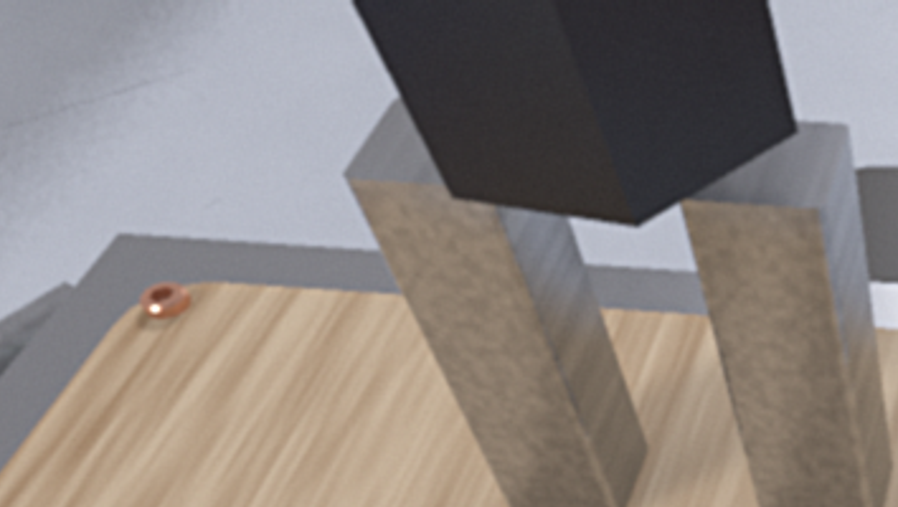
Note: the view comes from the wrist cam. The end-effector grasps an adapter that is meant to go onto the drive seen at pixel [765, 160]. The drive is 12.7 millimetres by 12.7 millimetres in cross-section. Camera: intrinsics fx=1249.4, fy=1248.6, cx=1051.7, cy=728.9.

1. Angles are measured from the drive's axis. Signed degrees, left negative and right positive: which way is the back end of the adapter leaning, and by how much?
-3°
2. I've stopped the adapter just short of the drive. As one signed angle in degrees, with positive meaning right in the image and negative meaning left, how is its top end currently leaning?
-3°
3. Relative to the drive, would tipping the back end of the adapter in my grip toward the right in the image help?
Yes
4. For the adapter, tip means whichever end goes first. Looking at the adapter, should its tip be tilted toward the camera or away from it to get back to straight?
toward
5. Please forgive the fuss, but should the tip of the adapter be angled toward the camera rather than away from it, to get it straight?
Yes
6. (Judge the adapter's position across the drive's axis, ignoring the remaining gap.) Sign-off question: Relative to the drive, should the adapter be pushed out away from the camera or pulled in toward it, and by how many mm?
Out away from the camera, 2.3 mm
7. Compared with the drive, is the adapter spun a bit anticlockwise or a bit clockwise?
anticlockwise
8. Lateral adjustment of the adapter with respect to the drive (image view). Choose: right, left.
Right
